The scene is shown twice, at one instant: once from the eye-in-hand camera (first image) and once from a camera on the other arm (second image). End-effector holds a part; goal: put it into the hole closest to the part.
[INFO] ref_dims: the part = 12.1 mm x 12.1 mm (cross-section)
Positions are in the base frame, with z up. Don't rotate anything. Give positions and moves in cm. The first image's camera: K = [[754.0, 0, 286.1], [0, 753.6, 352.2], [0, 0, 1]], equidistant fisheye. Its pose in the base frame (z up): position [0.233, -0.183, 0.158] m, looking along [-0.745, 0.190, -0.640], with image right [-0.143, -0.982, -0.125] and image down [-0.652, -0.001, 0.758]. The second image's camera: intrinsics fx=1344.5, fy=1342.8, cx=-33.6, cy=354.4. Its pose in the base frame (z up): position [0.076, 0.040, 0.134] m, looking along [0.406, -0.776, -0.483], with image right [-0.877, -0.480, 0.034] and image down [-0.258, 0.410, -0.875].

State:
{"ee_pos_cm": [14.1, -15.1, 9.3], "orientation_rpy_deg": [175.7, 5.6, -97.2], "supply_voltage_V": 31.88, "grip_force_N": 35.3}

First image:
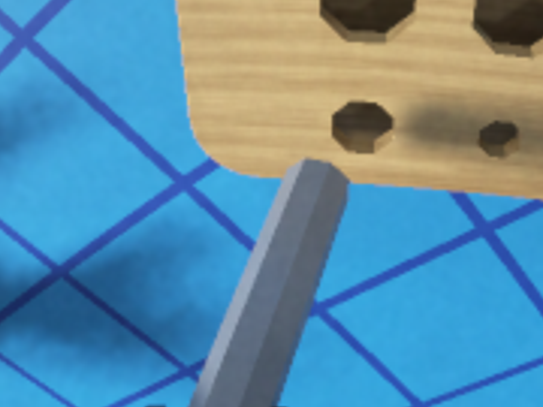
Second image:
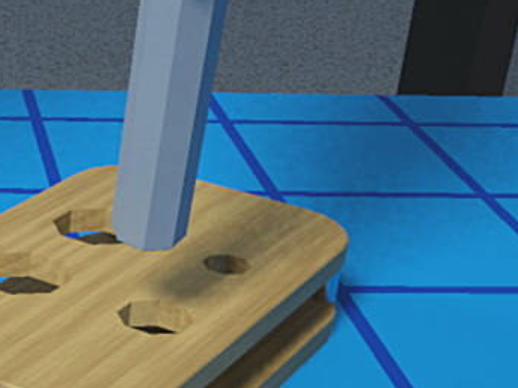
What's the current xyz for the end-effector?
[14.1, -15.1, 9.3]
